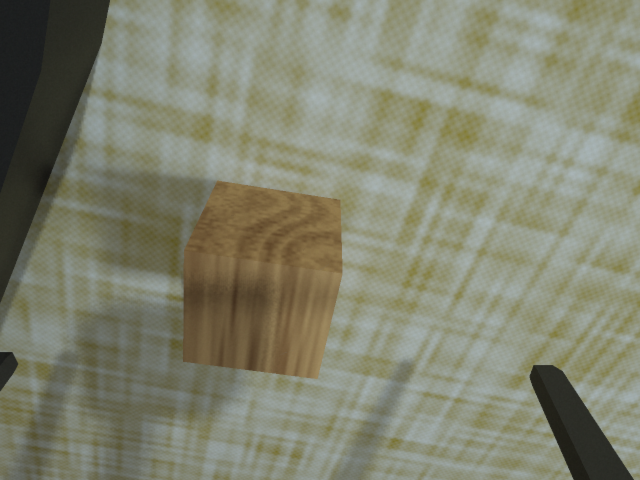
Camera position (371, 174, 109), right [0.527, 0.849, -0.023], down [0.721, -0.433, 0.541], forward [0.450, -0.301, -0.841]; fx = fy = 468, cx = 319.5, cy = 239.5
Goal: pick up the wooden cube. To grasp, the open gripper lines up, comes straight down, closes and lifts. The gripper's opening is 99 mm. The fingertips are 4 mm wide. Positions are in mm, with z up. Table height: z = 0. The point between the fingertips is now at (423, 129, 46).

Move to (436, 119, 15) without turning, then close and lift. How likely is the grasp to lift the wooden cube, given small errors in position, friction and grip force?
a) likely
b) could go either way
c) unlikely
b

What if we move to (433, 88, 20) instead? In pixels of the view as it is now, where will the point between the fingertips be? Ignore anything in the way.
(180, 364)

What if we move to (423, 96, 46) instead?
(144, 419)
